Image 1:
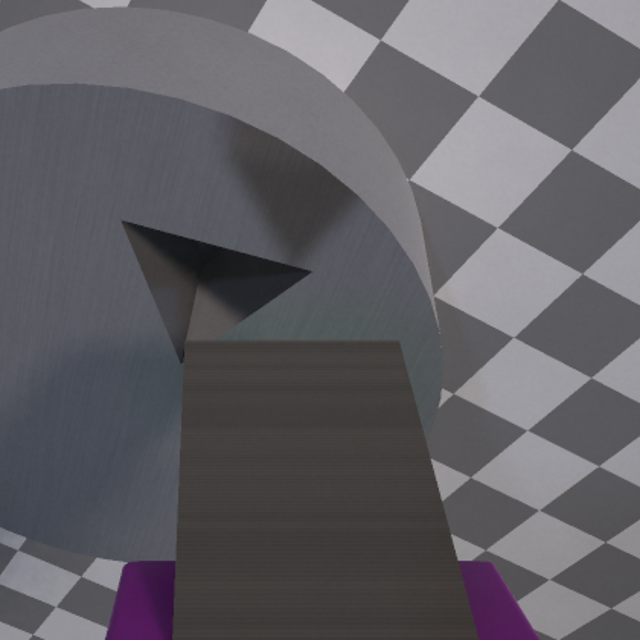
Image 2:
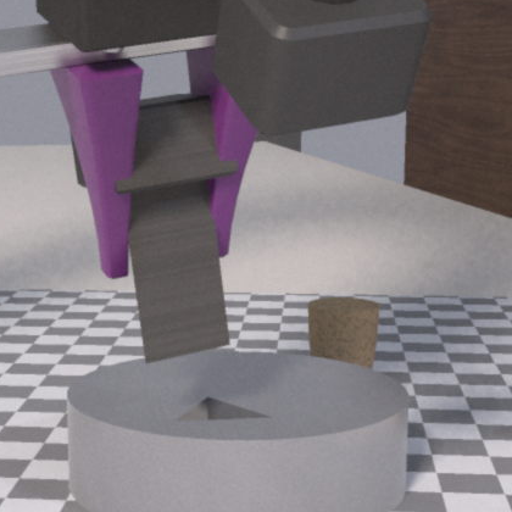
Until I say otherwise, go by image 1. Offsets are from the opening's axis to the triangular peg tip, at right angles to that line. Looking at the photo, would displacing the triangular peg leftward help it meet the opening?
Yes
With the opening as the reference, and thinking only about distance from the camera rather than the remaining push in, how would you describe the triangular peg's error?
Closer to the camera than the target
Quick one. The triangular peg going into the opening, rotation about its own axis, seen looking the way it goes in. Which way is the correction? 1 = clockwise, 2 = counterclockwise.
1
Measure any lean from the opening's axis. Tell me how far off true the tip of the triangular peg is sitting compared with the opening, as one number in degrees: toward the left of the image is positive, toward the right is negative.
7.1°
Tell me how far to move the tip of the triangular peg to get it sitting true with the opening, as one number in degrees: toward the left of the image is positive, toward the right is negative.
-7.1°
